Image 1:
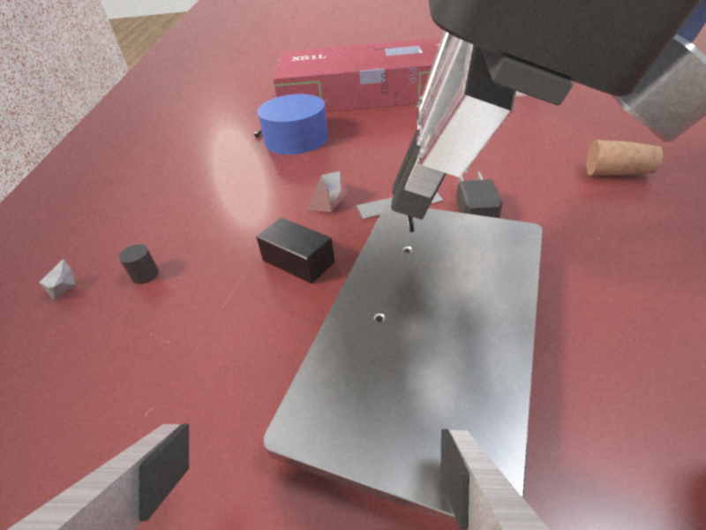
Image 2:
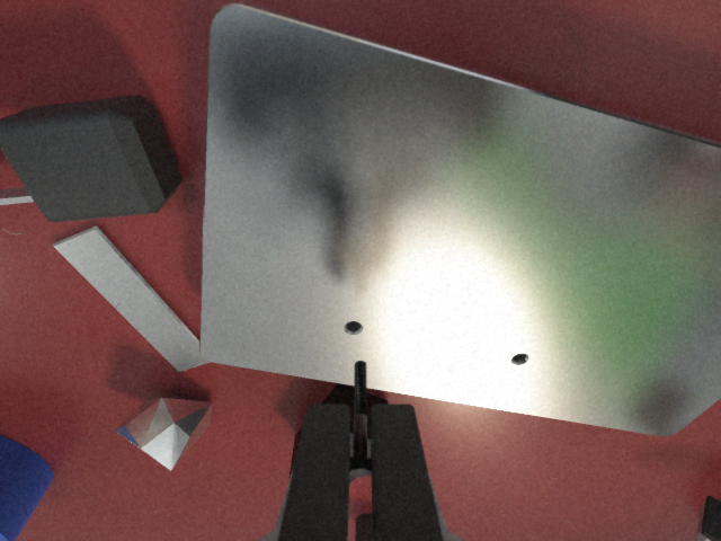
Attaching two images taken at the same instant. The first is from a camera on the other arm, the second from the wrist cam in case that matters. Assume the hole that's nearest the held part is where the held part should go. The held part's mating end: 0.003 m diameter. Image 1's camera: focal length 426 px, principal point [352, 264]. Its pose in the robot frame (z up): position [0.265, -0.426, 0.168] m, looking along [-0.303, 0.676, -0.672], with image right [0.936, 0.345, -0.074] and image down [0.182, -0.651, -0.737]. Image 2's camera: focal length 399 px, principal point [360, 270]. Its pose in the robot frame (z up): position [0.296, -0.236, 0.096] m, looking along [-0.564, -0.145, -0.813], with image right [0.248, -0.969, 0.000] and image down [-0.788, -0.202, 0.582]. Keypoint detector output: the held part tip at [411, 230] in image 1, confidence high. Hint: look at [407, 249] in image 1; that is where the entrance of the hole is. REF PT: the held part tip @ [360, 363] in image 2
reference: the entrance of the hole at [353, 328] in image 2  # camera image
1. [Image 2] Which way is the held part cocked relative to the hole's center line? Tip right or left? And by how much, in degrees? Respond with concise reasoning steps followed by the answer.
Tip at [360, 363]
20 mm back along its center line: [360, 446]
If it were straight, that would be at [360, 440]
The difference has a component of 0.1 px left
At about 4.9 px/mm, that's 0.1 / 4.9 = 0.0 mm
Its rear end leans asin(0.0 / 20) = 0° that way
=> 0 deg
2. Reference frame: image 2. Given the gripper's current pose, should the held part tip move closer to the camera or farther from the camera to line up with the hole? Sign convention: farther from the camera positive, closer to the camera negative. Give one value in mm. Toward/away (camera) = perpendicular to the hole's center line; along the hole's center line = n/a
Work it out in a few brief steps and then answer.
Image 2: tip at [360, 363], hole at [353, 328]
Image 1: tip at [411, 230], hole at [407, 249]
Let g be the gap along the axis, d the offset away from image 2's camera, and s the offset to the right in image 2
s ≈ 1.9 mm
In image 2 it looks 8.5 mm out along the axis: 0.69 g + 0.72 d - 0.01 s = 8.5
In image 1 it looks 2.0 mm across the axis (right is positive): -1.0 d - 0.01 s = 2.0
Solving: g = 14.5 mm, d = -2.0 mm
=> 2.0
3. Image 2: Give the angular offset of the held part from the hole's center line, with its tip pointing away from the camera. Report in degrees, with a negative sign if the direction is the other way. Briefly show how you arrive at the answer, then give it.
Tip at [360, 363]
20 mm back along its center line: [360, 446]
If it were straight, that would be at [360, 440]
The difference has a component of 6.7 px farther from the camera
At about 2.75 px/mm, that's 6.7 / 2.75 = 2.4 mm
Its rear end leans asin(2.4 / 20) = 7° that way, so its tip points closer to the camera
=> -7
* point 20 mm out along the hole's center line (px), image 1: [407, 220]
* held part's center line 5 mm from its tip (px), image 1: [410, 223]
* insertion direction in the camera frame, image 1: [0.07, 0.74, 0.67]
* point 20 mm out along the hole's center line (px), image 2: [352, 387]
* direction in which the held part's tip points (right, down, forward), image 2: [0.00, -0.68, 0.74]
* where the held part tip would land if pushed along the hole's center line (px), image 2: [360, 322]
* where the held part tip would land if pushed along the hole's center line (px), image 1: [411, 252]
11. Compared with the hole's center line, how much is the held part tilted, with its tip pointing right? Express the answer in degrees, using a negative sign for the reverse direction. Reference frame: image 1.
7
